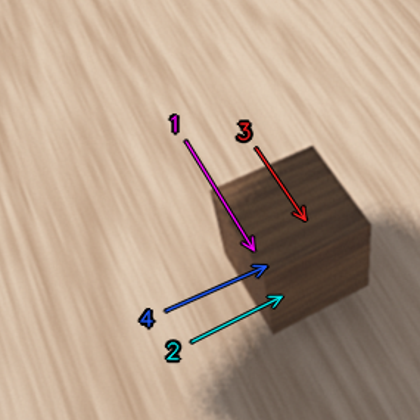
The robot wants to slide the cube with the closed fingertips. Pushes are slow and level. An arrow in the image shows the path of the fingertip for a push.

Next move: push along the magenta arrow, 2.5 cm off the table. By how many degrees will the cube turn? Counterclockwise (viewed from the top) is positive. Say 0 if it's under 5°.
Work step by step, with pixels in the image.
The push goes from (186, 141) to (253, 250).
In the image, it goes mostly down.
The center of mass is at (292, 239). Projected to the push's height, it's at (292, 234).
The push's line passes left of the center of mass.
Pushing down, left of the center of mass, turns it counterclockwise.
Answer: 41
